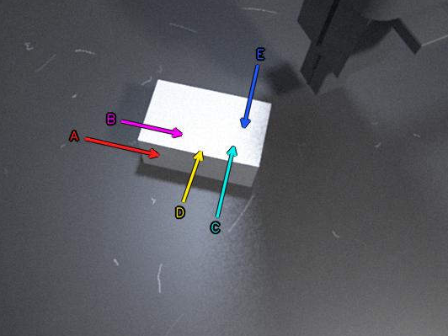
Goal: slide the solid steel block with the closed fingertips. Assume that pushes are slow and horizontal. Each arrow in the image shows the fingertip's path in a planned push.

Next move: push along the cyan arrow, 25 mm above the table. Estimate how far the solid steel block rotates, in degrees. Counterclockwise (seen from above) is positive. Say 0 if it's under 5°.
27
